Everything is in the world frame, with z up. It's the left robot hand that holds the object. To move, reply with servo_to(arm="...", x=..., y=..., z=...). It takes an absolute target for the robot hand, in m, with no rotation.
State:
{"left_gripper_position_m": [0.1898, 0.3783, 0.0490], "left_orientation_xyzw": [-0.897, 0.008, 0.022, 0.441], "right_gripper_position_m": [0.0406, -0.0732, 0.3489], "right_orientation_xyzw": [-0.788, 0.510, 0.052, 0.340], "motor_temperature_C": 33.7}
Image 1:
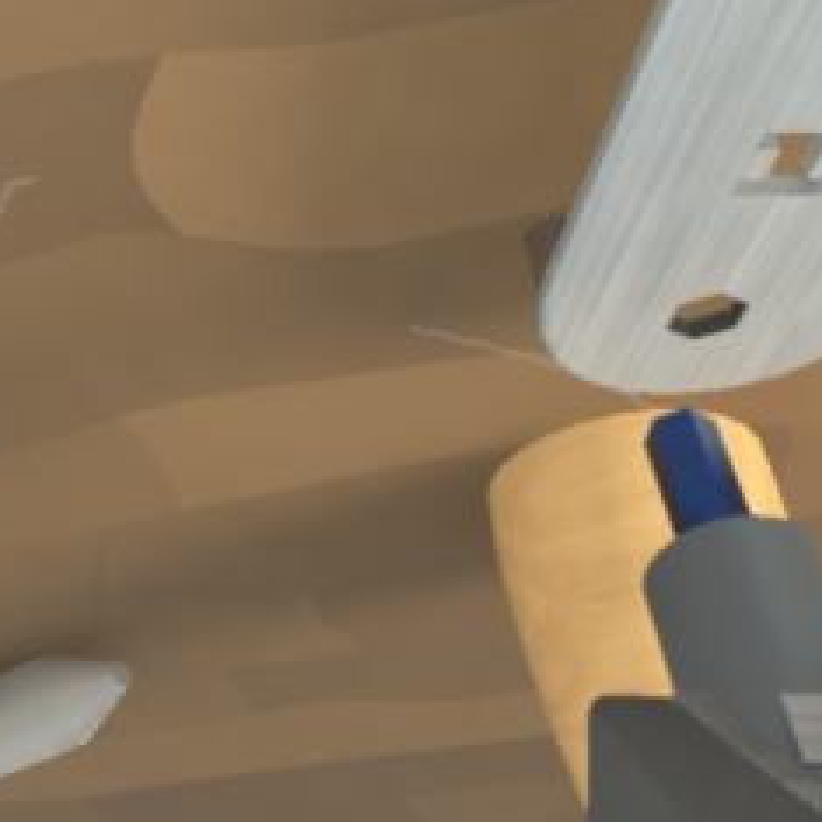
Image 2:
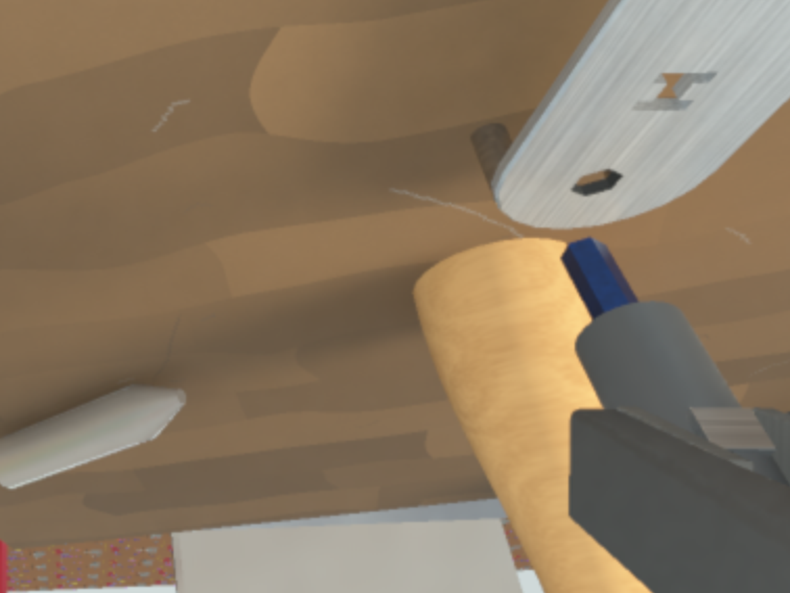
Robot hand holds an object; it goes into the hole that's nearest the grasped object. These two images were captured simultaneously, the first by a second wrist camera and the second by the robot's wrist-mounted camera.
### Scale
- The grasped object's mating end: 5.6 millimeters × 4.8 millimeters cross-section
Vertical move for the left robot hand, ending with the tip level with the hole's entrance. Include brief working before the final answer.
Now at [0.1898, 0.3783, 0.0490]
Move by [0.0000, 0.0000, -0.0078]
x: 0.1898 + 0.0000 = 0.1898
y: 0.3783 + 0.0000 = 0.3783
z: 0.0490 - 0.0078 = 0.0412
=> servo_to(arm="left", x=0.1898, y=0.3783, z=0.0412)

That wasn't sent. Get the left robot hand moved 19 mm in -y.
servo_to(arm="left", x=0.1898, y=0.3593, z=0.0490)
